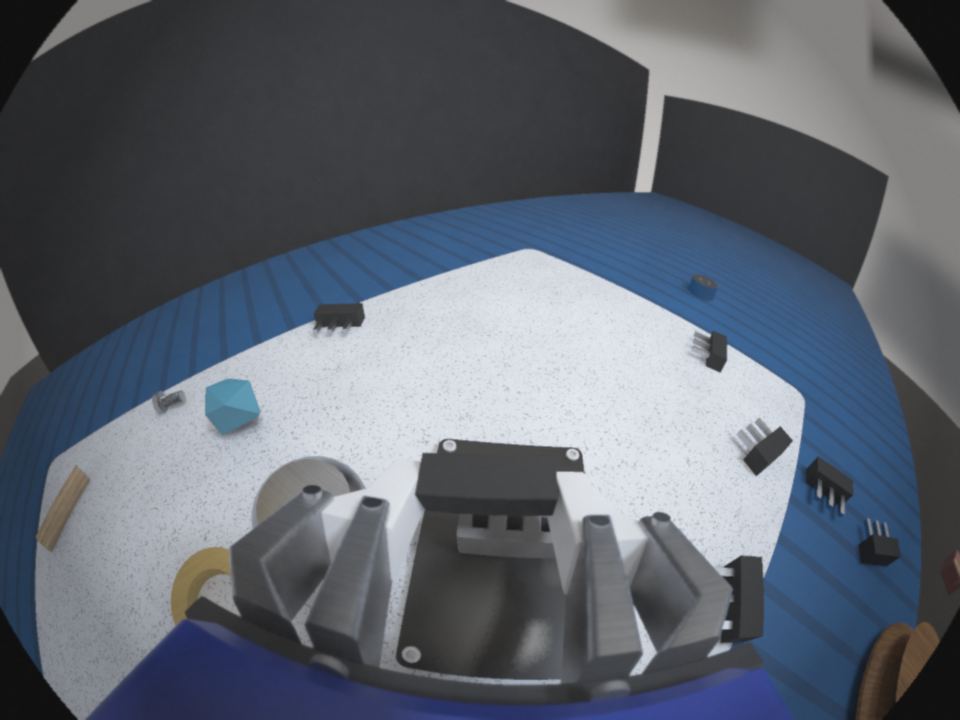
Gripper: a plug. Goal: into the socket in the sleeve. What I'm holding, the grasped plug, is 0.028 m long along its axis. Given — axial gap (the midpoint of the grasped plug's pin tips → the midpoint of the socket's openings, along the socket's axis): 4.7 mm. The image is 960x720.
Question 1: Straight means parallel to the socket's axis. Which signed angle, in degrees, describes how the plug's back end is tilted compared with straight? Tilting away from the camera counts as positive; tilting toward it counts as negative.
-7°

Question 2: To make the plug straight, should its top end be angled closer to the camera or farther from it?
It should be angled farther from the camera.

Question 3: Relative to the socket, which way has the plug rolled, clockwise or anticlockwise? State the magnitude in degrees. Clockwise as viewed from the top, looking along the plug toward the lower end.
0°

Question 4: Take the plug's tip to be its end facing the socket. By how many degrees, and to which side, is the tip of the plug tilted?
5° to the right

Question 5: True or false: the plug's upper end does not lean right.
true

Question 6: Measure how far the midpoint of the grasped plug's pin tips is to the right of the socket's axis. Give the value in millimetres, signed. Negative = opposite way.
-8
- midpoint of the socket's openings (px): (515, 522)
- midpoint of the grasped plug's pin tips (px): (492, 510)
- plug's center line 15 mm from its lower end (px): (489, 494)
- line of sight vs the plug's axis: 19°
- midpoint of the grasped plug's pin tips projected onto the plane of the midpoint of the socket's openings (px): (492, 516)
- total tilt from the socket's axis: 9°
